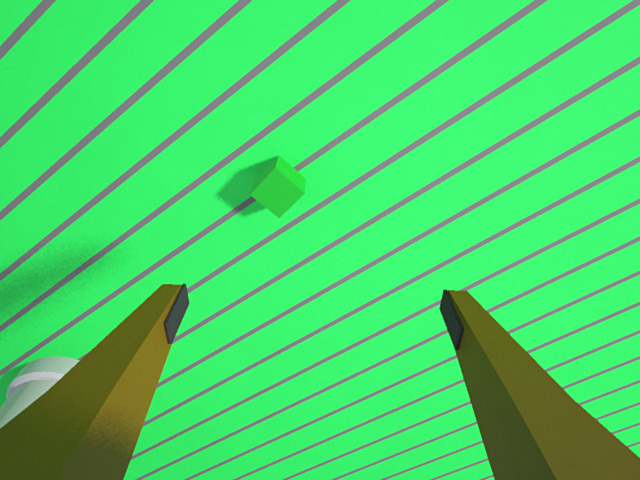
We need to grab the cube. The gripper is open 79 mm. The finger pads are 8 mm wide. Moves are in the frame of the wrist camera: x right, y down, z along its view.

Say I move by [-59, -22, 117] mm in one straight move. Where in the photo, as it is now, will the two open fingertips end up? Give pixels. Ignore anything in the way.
[152, 231] and [285, 234]

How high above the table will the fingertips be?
43 mm

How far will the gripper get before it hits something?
All the way
